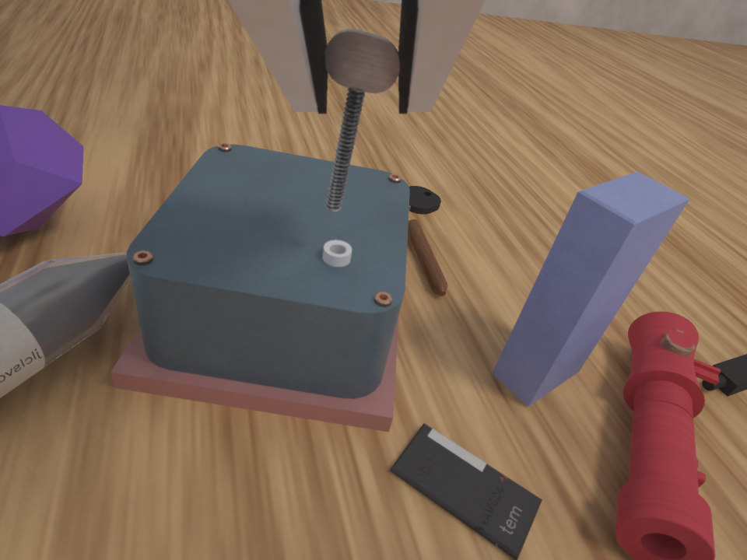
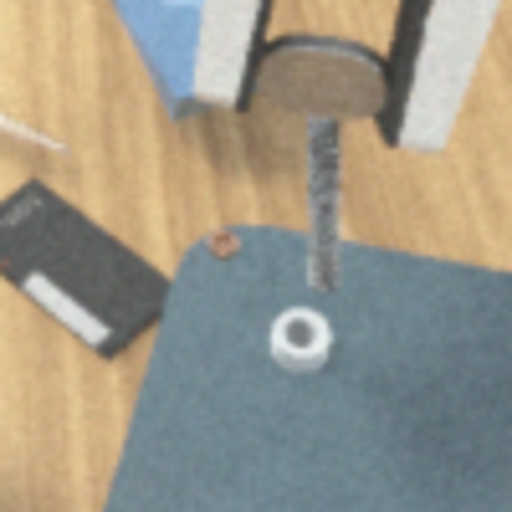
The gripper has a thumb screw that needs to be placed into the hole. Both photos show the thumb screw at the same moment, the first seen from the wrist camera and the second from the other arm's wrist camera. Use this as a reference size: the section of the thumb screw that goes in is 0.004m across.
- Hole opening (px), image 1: (337,248)
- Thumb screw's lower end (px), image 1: (333,208)
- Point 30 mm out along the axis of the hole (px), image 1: (352,142)
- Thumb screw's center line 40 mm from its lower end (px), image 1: (366,41)
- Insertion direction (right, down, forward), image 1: [-0.16, 0.76, 0.63]
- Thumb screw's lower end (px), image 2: (325,282)
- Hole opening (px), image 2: (301,332)
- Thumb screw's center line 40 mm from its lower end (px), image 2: (322,51)
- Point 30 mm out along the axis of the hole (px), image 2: (313,177)
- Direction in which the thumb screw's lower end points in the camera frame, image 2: [0.06, 0.80, 0.59]
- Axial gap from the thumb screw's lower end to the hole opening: 11.7 mm
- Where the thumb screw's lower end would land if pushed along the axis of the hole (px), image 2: (320,340)
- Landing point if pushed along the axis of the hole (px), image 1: (328,245)
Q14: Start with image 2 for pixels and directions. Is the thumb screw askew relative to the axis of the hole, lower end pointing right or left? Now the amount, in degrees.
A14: Right, 3.8 degrees
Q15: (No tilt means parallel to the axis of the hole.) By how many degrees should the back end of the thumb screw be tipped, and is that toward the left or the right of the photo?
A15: 3.8°, toward the right.
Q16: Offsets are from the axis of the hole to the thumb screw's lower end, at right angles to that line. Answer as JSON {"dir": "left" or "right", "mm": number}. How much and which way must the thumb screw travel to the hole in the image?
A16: {"dir": "left", "mm": 2.6}
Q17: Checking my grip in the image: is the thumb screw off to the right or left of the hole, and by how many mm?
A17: Right, 2.6 mm
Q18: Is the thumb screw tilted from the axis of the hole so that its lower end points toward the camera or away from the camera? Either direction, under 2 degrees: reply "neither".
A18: neither
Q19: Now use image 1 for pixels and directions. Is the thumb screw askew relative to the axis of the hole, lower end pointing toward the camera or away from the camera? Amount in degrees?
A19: Toward, 0.1 degrees
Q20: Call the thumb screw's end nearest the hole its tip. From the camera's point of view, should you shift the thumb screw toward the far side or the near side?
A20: The near side
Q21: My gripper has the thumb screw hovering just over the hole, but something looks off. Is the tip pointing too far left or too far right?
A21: Too far left.
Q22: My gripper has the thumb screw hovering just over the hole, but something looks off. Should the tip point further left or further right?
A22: Further right.
